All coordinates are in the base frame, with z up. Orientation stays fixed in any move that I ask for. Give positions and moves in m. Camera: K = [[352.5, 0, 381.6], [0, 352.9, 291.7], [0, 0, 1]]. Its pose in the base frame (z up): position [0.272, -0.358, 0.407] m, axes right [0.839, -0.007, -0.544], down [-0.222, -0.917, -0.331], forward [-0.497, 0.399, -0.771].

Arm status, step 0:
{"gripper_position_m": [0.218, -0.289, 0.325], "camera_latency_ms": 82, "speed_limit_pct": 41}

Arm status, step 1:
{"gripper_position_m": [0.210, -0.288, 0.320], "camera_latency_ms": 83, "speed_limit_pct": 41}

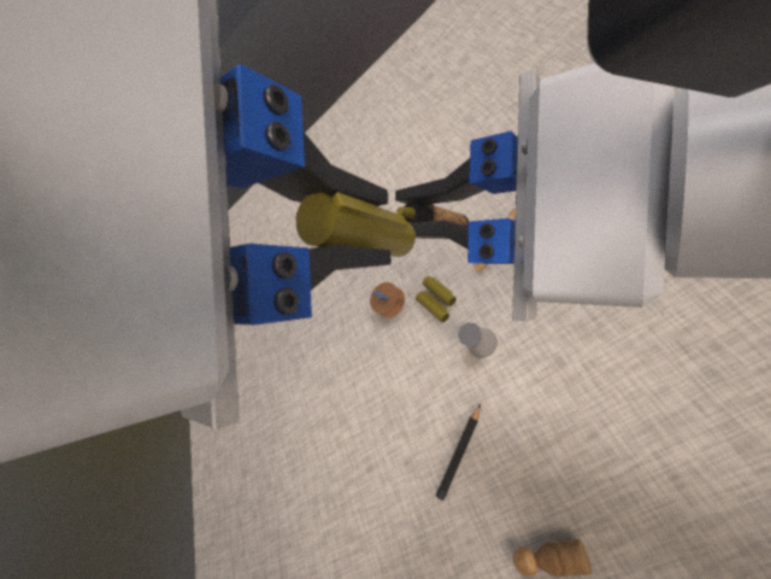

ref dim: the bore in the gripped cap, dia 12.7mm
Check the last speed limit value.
41%

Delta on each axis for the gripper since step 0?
[-0.008, 0.001, -0.005]

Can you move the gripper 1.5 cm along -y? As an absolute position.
[0.210, -0.303, 0.320]
